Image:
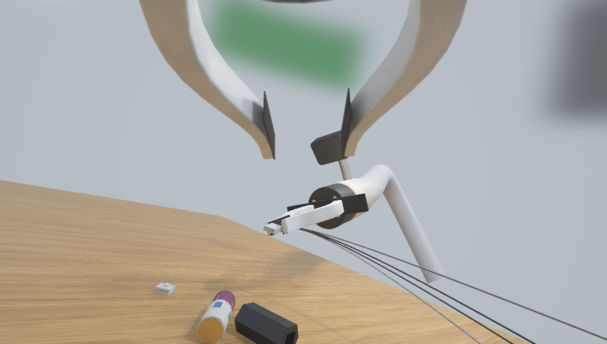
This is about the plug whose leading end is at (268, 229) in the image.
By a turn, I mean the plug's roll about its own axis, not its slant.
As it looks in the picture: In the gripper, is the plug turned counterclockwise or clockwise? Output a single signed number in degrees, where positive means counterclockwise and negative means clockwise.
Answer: -22
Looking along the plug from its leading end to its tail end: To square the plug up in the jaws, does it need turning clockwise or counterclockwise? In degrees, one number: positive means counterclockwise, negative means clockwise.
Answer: 22
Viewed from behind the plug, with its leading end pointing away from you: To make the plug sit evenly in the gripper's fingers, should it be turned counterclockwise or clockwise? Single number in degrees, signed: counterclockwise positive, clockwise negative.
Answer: -22
